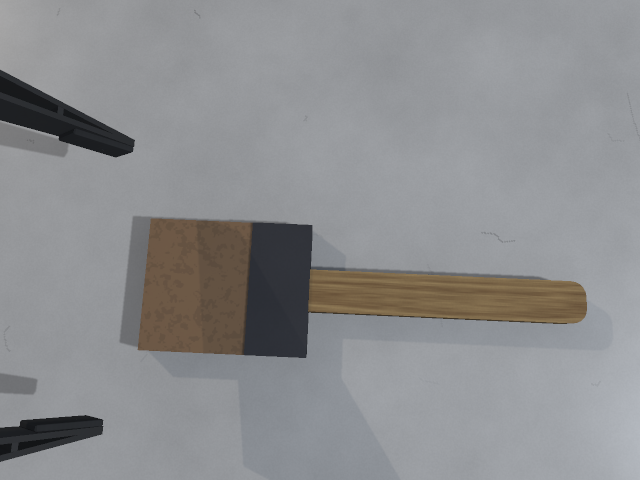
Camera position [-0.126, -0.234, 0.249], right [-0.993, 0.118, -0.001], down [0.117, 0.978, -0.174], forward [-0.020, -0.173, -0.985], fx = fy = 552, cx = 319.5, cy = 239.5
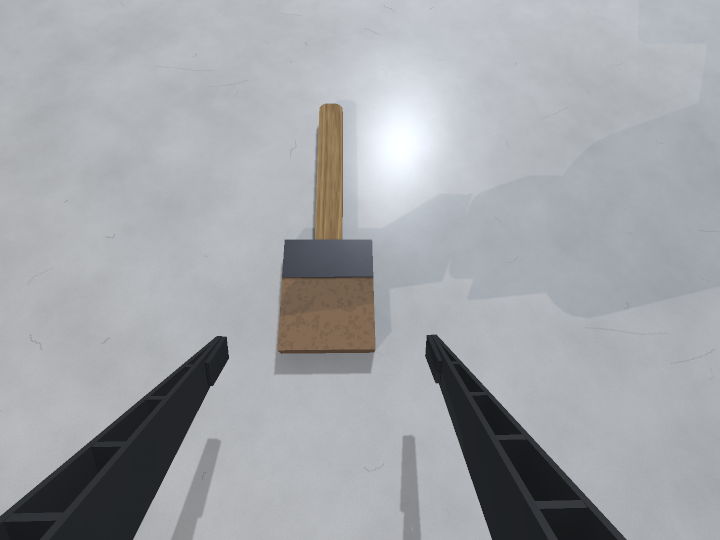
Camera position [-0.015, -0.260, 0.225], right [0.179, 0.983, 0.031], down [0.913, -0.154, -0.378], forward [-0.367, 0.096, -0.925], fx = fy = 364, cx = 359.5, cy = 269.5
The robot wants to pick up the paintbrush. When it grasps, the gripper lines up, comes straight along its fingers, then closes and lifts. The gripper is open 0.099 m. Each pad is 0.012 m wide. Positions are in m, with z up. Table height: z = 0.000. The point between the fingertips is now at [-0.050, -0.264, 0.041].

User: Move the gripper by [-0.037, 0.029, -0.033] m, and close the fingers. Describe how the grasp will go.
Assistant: A finger hits the paintbrush on the way in.

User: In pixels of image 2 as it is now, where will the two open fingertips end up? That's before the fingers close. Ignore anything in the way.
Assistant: [288, 290] and [445, 289]
